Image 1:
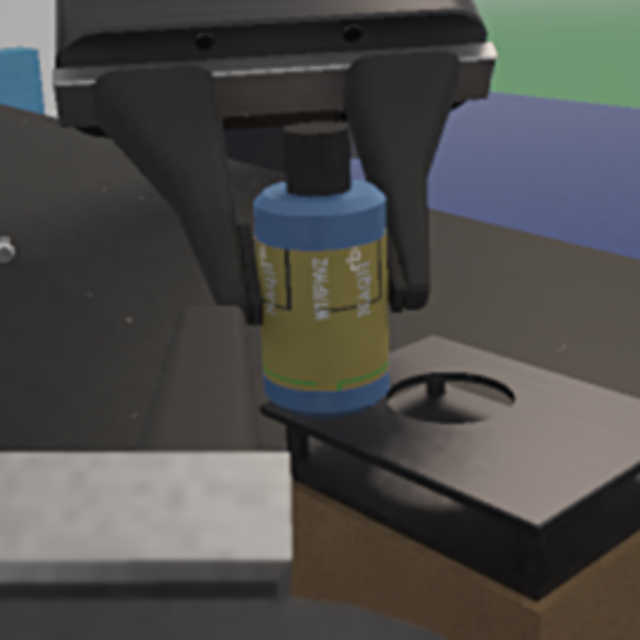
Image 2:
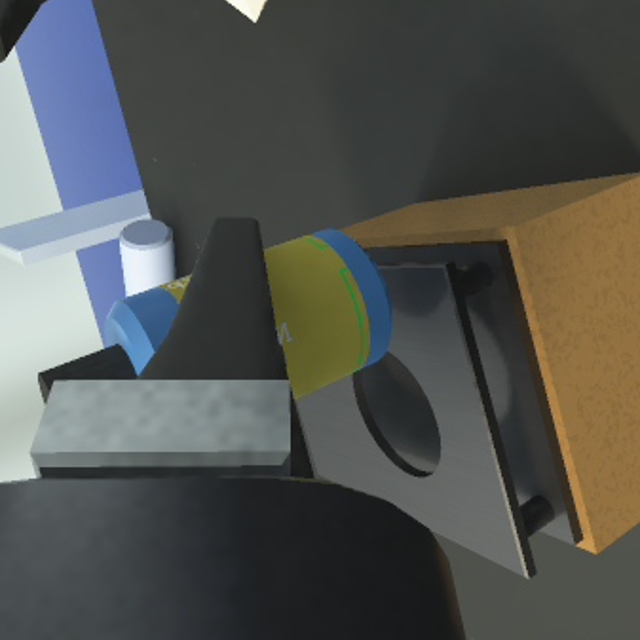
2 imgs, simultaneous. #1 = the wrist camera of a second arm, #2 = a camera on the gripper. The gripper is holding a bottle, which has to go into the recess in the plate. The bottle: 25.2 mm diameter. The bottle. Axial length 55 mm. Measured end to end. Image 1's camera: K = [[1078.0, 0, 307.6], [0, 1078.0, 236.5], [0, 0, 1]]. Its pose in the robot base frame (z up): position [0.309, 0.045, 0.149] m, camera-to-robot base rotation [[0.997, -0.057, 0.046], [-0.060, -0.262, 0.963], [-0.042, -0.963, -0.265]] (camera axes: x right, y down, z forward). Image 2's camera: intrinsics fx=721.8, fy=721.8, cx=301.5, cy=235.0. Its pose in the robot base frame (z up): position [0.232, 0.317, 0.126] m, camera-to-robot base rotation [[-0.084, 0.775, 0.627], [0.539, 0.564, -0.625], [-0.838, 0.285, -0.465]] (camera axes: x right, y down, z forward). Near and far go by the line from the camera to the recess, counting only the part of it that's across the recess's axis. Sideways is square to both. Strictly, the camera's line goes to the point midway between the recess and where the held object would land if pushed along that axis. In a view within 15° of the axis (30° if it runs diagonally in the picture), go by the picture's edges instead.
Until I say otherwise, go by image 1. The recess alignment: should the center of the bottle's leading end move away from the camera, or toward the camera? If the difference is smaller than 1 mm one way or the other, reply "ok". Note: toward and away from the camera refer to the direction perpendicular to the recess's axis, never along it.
Away
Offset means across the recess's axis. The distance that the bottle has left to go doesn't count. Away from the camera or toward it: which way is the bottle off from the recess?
toward
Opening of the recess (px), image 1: (450, 396)
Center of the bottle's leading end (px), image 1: (327, 395)
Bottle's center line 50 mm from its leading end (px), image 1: (317, 151)
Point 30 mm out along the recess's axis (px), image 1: (449, 262)
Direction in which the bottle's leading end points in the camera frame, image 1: [0.04, 0.96, 0.26]
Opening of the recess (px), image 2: (393, 411)
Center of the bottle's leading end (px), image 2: (355, 292)
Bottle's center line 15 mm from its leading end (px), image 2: (284, 321)
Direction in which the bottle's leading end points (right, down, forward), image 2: [0.84, -0.29, 0.46]
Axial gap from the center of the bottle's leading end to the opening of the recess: 6.5 mm
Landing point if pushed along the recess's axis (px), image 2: (383, 281)
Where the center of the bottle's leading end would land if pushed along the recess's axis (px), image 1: (328, 425)
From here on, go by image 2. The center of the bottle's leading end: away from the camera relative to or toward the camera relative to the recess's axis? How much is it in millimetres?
Toward, 17.2 mm
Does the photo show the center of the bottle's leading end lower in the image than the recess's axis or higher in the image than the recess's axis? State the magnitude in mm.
Higher, 23.0 mm
